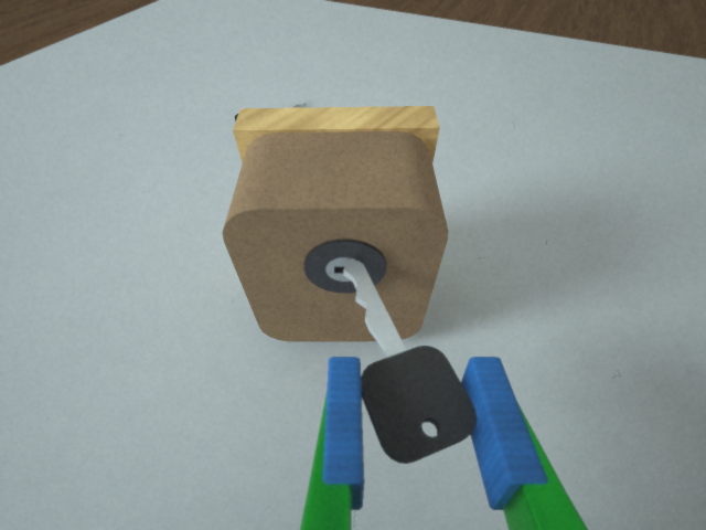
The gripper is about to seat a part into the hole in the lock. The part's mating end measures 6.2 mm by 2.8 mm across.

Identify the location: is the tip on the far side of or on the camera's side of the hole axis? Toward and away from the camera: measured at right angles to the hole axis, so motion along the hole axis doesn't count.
Camera's side
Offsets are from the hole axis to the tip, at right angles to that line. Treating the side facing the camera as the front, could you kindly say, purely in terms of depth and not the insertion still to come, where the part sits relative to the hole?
In front of it
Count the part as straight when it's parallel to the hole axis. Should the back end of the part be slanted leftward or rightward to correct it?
It should be slanted leftward.
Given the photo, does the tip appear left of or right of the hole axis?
Right
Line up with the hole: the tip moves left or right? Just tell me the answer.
Left
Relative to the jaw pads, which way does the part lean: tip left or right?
Left
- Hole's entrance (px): [345, 269]
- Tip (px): [349, 262]
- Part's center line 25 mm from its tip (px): [383, 331]
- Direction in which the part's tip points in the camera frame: [-0.35, -0.75, 0.57]
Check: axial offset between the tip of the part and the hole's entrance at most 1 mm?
Yes
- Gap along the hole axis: 0.000 m
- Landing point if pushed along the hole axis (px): [349, 261]
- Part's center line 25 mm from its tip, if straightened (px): [350, 336]
